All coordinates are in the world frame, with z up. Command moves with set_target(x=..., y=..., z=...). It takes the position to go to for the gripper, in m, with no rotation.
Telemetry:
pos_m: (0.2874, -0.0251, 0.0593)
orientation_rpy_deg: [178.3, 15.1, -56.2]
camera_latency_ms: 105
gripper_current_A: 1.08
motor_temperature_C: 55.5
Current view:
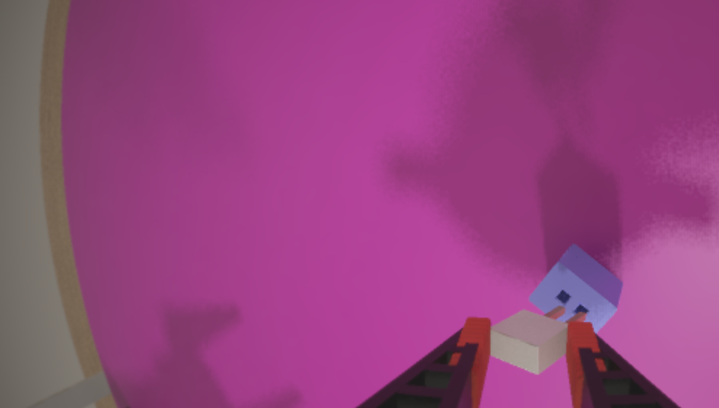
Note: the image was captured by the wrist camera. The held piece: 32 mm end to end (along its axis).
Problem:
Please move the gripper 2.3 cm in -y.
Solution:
set_target(x=0.2874, y=-0.0481, z=0.0593)
